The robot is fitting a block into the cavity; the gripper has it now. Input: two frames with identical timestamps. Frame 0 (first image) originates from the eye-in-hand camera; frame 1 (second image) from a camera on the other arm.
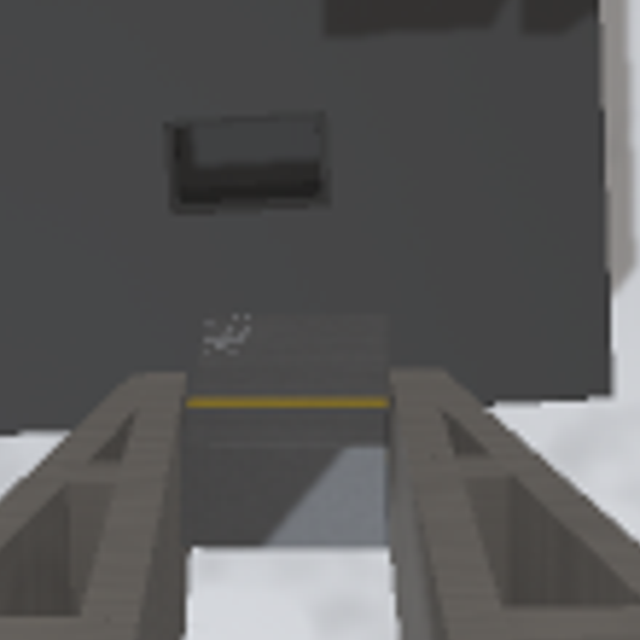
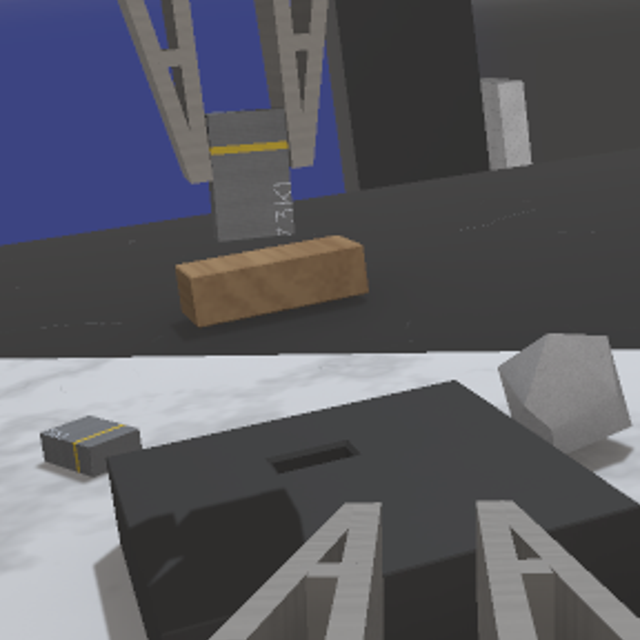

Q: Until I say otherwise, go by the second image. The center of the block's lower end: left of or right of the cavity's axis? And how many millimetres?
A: 5.1 mm left
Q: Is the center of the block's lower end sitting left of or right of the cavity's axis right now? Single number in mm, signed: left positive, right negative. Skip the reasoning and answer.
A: 5.1
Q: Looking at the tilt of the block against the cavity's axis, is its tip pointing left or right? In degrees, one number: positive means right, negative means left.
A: -3
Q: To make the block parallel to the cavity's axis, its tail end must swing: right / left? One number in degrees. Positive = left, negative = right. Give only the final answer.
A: 3
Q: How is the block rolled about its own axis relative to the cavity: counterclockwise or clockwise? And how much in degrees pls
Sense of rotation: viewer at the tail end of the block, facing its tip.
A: 3 deg clockwise
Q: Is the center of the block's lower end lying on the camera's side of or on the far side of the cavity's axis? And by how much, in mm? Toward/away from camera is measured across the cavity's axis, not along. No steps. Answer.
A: 2.8 mm to the far side
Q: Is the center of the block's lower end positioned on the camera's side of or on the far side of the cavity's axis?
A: Far side
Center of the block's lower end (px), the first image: (299, 357)
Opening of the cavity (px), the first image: (248, 164)
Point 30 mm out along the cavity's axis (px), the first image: (243, 260)
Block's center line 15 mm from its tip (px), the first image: (289, 442)
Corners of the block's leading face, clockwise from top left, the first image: (210, 312), (388, 313), (388, 402), (212, 401)
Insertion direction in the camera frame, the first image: [-0.01, -0.16, 0.99]
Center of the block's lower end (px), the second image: (253, 235)
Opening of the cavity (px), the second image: (312, 456)
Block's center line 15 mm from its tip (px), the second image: (246, 155)
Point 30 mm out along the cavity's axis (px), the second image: (291, 304)
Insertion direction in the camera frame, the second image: [0.12, 0.98, 0.16]
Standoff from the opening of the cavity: 43.4 mm
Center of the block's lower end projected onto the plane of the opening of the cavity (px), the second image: (285, 456)
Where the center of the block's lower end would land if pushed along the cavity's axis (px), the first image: (294, 196)
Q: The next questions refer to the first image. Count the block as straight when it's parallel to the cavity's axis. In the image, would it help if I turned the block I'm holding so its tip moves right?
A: No
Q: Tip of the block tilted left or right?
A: Right
